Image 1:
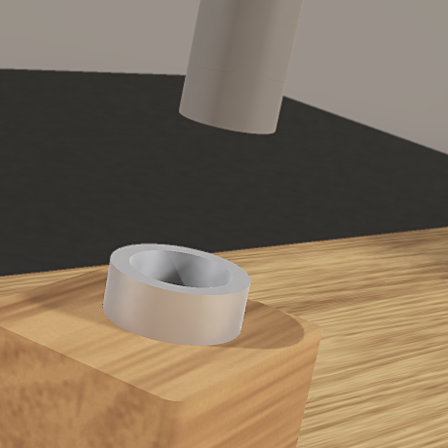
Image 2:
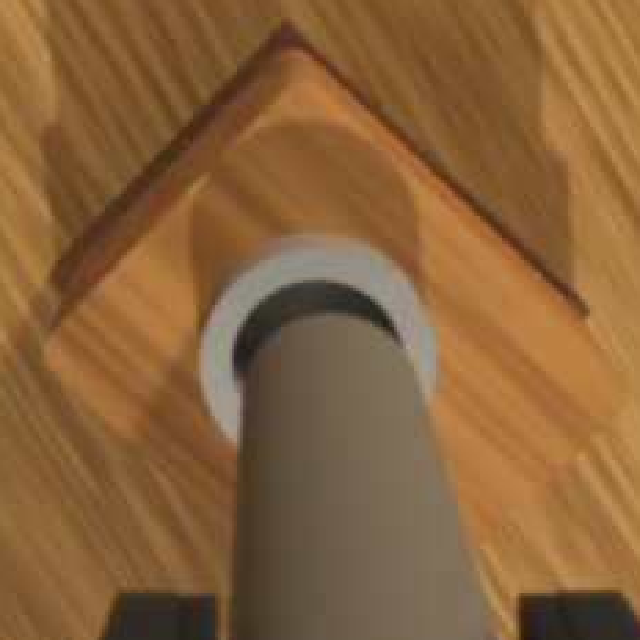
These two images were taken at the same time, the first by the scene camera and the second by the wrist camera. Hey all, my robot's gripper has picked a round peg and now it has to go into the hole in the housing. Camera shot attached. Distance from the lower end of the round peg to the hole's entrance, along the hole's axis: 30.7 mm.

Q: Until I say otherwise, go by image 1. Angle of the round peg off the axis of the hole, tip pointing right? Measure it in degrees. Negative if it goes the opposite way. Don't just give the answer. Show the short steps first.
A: Tip at (227, 120)
20 mm back along its center line: (248, 16)
If it were straight, that would be at (246, 16)
The difference has a component of 1.8 px right
At about 5.36 px/mm, that's 1.8 / 5.36 = 0.3 mm
Its rear end leans asin(0.3 / 20) = 1° that way, so its tip points left
Answer: -1

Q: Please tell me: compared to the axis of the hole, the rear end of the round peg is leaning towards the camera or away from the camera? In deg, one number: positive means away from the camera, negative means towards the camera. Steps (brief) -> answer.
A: Tip at (227, 120)
20 mm back along its center line: (248, 16)
If it were straight, that would be at (246, 16)
The difference has a component of 0.3 px away from the camera
At about 0.56 px/mm, that's 0.3 / 0.56 = 0.5 mm
Its rear end leans asin(0.5 / 20) = 1° that way, so its tip points towards the camera
Answer: 1

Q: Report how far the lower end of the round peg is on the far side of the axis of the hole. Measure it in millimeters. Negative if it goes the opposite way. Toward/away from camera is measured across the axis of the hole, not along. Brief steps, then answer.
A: Image 1: tip at (227, 120), hole at (181, 268)
Image 2: tip at (330, 401), hole at (317, 364)
Let g be the gap along the axis, d the offset away from image 1's camera, and s the offset to the right in image 1
s ≈ 3.6 mm
In image 1 it looks 29.4 mm out along the axis: 0.95 g + 0.32 d = 29.4
In image 2 it looks 0.7 mm across the axis (right is positive): -0.91 d + 0.41 s = 0.7
Solving: g = 30.7 mm, d = 0.9 mm
Answer: 0.9
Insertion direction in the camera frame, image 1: [-0.18, 0.93, 0.32]
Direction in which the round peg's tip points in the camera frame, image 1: [-0.20, 0.93, 0.30]
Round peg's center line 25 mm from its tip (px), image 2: (338, 466)
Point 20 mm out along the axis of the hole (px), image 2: (325, 408)
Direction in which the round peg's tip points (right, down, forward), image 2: [0.10, -0.14, 0.98]
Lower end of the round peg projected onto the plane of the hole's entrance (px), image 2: (318, 334)
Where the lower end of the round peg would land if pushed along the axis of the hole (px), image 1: (199, 270)
